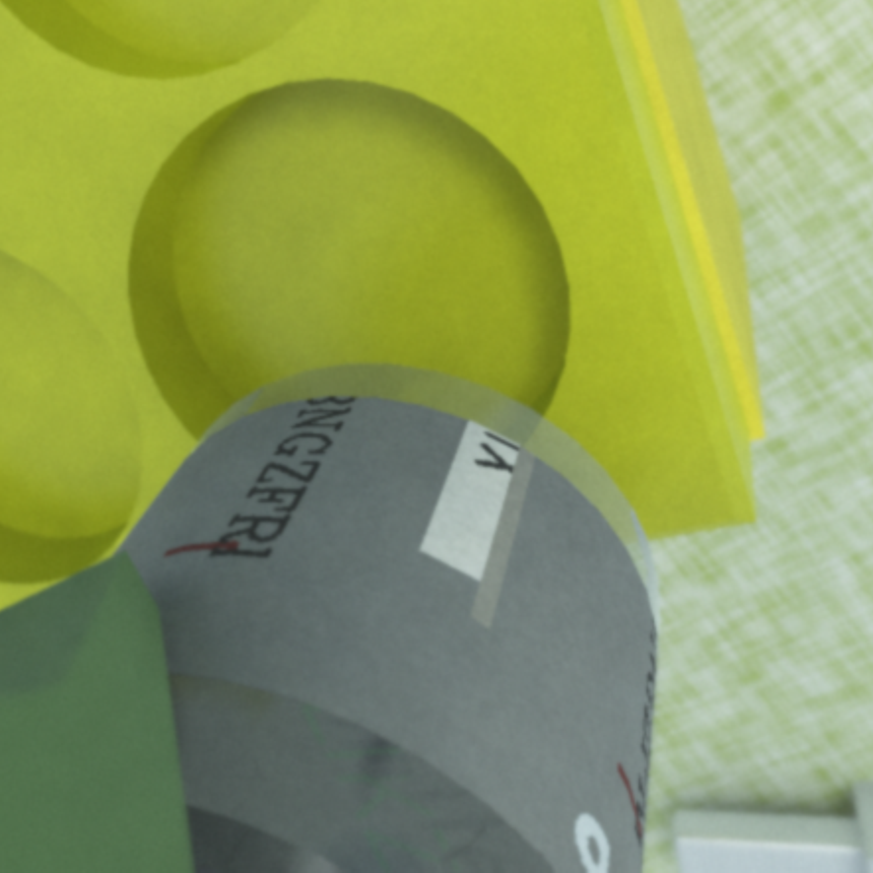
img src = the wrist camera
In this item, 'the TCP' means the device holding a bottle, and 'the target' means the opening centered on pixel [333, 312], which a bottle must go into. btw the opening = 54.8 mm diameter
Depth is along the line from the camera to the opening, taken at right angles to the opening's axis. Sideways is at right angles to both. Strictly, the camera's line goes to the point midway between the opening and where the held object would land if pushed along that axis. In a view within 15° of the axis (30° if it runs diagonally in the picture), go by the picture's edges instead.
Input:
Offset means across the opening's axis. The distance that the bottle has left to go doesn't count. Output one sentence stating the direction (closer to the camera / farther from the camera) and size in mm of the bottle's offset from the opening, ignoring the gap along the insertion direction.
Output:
The bottle is 13 mm farther from the camera.
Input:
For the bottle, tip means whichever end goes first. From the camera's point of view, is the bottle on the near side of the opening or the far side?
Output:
The far side.
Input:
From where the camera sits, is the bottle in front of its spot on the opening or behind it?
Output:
behind
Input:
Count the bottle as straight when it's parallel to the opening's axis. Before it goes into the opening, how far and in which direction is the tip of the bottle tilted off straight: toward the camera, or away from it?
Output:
5° toward the camera
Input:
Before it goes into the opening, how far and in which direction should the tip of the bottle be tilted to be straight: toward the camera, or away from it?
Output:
5° away from the camera
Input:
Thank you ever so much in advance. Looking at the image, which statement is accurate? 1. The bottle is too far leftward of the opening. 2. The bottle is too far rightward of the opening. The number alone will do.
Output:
2
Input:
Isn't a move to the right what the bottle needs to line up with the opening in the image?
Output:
No
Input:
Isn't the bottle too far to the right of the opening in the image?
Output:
Yes
